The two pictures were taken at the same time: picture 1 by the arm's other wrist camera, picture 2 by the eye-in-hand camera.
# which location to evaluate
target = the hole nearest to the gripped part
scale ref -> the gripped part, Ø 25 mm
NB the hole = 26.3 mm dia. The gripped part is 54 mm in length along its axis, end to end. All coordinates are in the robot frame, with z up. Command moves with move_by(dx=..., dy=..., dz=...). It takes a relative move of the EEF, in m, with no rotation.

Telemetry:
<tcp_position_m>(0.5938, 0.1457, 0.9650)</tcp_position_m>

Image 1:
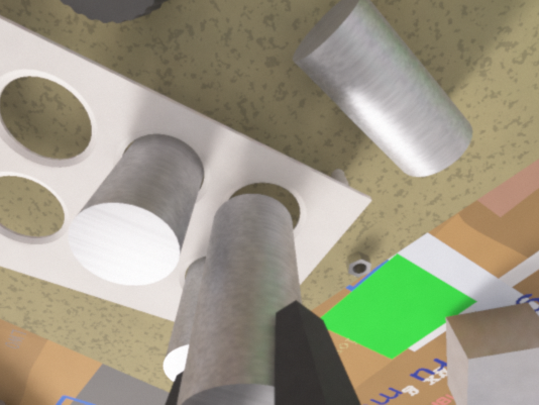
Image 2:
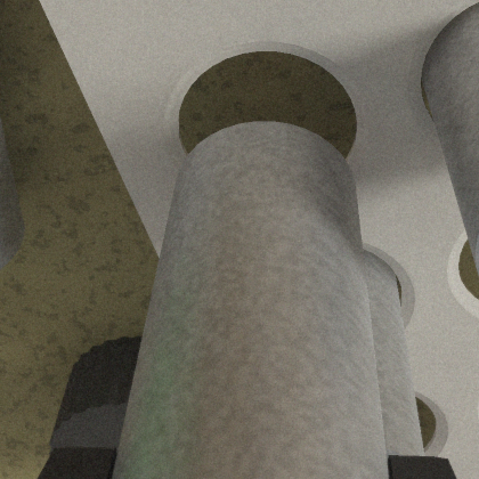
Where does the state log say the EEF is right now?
(0.5938, 0.1457, 0.9650)
